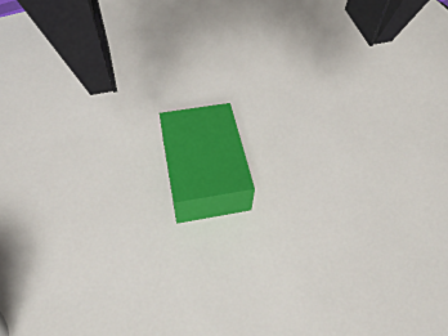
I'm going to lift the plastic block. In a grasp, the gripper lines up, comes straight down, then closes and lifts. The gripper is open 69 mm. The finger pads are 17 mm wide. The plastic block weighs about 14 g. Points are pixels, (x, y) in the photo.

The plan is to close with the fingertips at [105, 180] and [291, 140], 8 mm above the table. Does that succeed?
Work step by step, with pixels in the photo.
Way in: clear.
The fingers overlap it by 8 mm from their tips.
Width at the pads: 27 mm
Once gripped, the pads press on it head-on.
Weight: about 14 g
Center of mass: [204, 160], 1 mm horizontally from the middle of where it's gripped
The pads can hold that.
Answer: Yes.
